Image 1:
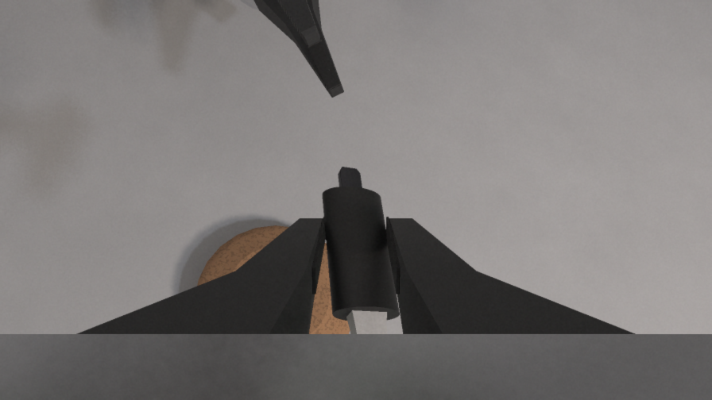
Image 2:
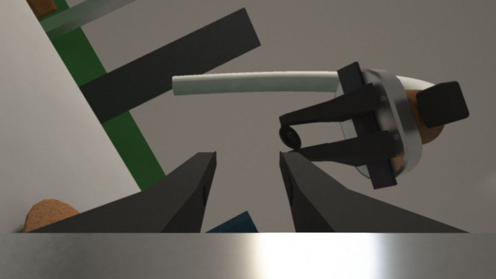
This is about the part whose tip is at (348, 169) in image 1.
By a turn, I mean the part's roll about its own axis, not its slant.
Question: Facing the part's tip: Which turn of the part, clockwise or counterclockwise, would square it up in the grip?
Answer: clockwise
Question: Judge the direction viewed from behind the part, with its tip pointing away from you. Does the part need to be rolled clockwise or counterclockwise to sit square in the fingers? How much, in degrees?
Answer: 21° counterclockwise
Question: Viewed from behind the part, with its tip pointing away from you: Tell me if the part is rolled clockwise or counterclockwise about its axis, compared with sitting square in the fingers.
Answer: clockwise
